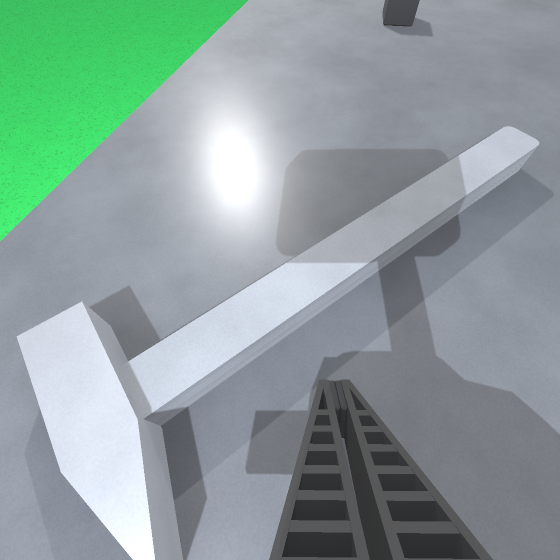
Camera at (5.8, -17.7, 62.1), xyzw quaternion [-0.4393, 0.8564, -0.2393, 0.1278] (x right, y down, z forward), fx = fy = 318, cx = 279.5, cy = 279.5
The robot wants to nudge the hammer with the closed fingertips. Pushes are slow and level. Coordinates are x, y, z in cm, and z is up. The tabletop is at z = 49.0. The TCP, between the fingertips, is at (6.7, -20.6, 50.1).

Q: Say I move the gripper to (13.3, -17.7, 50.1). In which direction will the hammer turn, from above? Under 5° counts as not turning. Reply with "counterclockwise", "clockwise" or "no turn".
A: counterclockwise

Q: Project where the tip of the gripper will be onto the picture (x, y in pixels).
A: (178, 305)

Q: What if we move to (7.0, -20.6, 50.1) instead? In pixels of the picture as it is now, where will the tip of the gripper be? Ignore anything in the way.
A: (329, 388)

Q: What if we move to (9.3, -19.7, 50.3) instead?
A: (271, 351)

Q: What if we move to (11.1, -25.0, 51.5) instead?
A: (348, 236)

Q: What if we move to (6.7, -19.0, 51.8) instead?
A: (298, 415)
